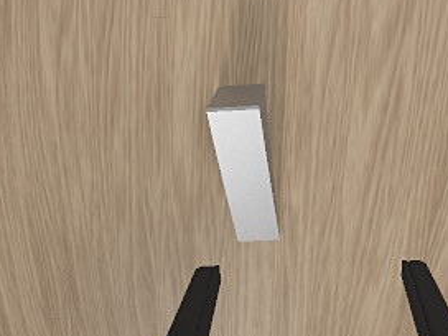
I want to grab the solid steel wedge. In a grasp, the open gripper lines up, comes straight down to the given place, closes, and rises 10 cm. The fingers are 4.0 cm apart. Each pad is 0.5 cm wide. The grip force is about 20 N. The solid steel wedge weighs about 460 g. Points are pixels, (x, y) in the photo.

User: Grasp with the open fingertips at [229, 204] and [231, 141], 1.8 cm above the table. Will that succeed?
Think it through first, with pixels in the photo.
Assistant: Way in: a finger hits the solid steel wedge at [226, 144].
Answer: No.
